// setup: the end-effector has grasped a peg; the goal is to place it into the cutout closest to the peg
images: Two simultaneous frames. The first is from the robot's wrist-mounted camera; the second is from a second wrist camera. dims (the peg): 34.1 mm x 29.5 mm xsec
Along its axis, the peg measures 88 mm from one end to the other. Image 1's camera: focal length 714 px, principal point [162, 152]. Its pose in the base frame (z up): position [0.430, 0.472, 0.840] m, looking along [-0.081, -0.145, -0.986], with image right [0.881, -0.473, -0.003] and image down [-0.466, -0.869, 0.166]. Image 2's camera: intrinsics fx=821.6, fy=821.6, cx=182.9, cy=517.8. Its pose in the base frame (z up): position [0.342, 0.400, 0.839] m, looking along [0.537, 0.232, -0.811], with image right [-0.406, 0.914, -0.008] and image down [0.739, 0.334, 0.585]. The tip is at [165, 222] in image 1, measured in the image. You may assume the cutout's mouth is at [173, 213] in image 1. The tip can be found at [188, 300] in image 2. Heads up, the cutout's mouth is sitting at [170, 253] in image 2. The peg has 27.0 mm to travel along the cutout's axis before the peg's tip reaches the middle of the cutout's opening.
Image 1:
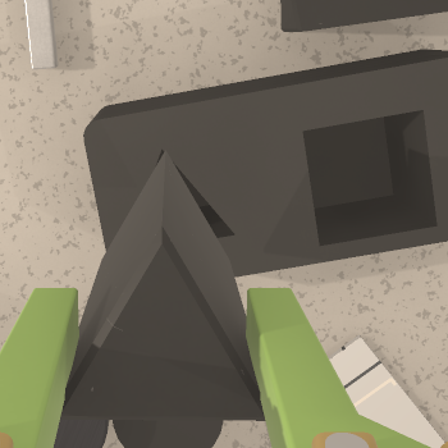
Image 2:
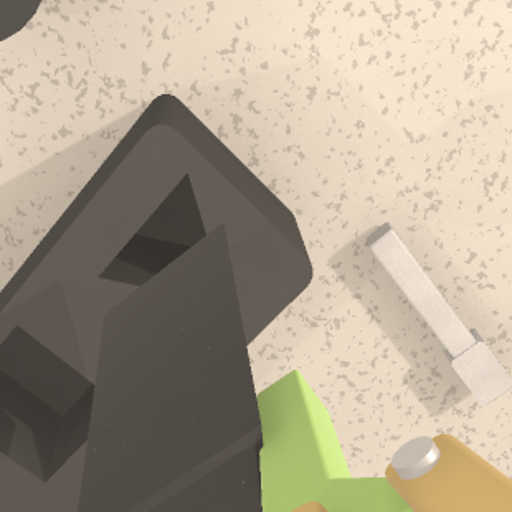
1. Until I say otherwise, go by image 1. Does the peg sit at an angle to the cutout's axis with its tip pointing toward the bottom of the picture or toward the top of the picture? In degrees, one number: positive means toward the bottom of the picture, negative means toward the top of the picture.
+2.1

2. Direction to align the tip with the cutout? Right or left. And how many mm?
2 mm right

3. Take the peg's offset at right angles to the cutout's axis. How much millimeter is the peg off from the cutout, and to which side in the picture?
2 mm to the left

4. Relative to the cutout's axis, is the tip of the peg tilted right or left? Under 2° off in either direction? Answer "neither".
neither

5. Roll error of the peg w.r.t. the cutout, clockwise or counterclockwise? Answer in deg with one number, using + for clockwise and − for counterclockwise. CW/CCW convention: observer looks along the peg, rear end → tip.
+10.1

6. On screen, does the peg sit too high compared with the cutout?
Yes
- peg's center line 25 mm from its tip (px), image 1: [165, 247]
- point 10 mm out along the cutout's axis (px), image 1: [174, 221]
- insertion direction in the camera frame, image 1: [0.00, -0.17, 0.99]
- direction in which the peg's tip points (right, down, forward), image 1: [0.01, -0.13, 0.99]
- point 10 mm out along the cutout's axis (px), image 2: [170, 267]
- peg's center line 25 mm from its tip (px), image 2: [191, 348]
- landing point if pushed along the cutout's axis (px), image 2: [189, 261]
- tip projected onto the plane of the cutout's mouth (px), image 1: [165, 199]

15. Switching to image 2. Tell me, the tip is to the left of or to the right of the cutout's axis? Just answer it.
right

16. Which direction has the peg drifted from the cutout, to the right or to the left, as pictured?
It has drifted to the right.
